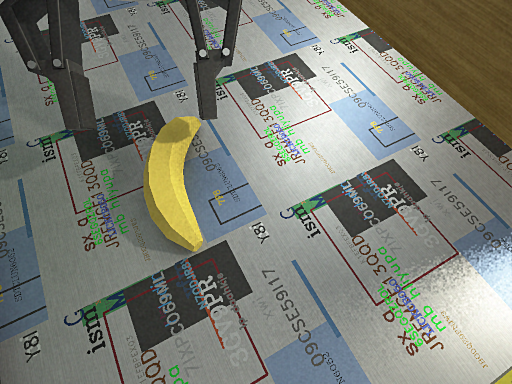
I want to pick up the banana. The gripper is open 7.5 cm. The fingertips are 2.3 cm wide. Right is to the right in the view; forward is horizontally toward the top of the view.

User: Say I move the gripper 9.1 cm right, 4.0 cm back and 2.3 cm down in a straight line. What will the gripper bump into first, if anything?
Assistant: The banana
